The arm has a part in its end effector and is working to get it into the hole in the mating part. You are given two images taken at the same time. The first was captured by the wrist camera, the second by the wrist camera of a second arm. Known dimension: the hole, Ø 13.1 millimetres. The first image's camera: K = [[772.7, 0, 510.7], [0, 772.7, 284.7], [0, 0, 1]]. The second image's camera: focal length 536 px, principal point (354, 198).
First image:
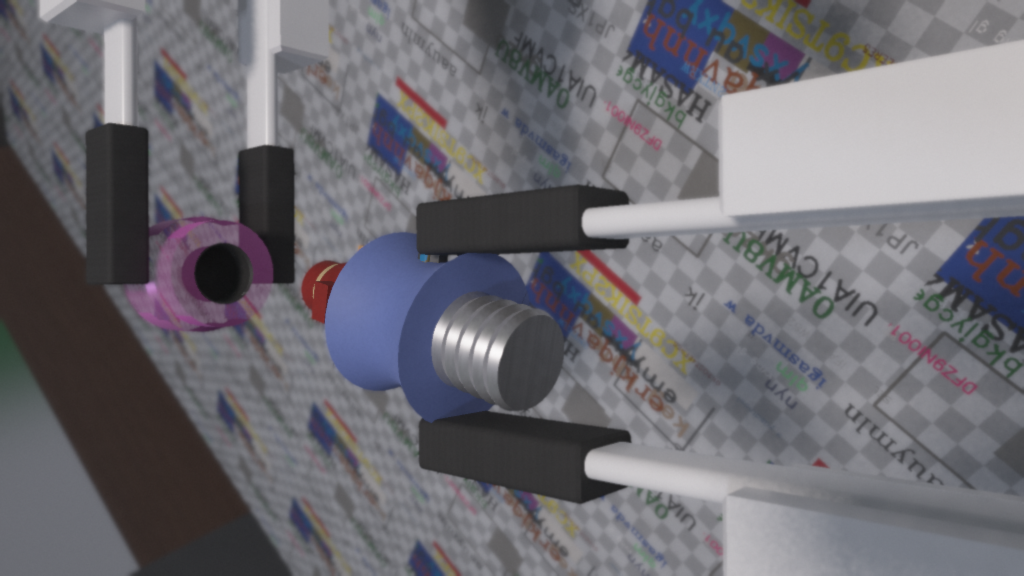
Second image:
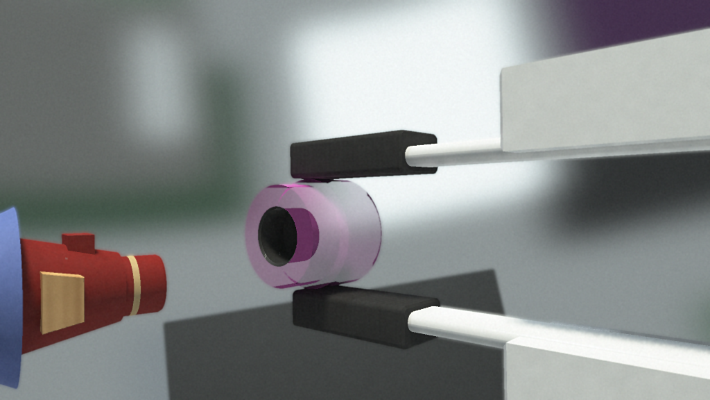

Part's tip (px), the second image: (158, 282)
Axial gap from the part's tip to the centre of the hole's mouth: 28 mm
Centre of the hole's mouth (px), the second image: (276, 236)
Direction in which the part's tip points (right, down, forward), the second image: [0.80, 0.00, 0.59]
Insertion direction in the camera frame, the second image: [0.66, -0.01, 0.75]
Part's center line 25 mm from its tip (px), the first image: (396, 313)
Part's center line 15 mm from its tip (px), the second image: (75, 290)
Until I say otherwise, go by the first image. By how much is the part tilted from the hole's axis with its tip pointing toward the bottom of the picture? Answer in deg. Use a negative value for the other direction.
-12
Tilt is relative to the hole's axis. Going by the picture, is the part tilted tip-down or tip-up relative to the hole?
tip-up
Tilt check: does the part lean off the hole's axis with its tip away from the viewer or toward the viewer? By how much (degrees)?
Away, 1°
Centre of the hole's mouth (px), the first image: (224, 273)
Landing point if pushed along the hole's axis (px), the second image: (268, 267)
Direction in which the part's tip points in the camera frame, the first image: [-0.72, -0.20, 0.67]
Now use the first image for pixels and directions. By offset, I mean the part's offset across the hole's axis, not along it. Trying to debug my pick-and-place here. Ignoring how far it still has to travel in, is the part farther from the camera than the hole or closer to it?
Farther
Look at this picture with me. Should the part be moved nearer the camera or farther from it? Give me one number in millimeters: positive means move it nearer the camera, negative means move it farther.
+8 mm
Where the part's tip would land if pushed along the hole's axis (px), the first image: (255, 287)
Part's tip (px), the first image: (323, 286)
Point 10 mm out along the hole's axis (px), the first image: (246, 272)
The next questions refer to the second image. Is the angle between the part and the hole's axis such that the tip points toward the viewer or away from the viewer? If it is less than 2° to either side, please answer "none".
Toward
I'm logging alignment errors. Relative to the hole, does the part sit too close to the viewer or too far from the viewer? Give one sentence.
It sits too far from the viewer.
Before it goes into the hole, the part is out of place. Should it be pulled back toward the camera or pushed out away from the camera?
Pulled back
